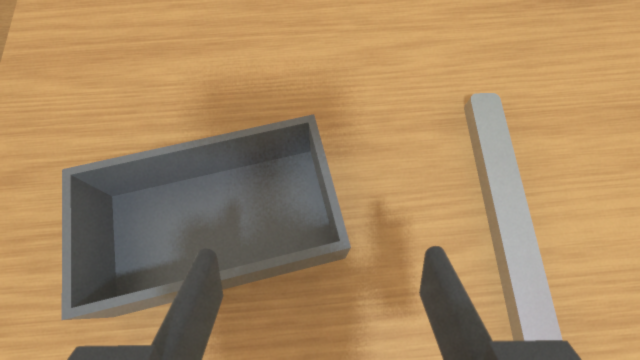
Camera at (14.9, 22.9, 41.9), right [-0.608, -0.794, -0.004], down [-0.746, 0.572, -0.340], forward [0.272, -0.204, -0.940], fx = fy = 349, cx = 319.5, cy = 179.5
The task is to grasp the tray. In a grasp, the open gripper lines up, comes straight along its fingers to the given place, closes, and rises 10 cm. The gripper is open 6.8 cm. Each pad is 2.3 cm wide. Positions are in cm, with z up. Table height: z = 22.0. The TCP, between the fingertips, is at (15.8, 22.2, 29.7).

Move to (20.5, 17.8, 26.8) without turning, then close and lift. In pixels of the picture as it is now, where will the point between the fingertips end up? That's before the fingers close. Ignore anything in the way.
(334, 139)

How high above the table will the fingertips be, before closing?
4.8 cm

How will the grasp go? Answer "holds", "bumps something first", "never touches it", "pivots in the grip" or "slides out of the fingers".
never touches it
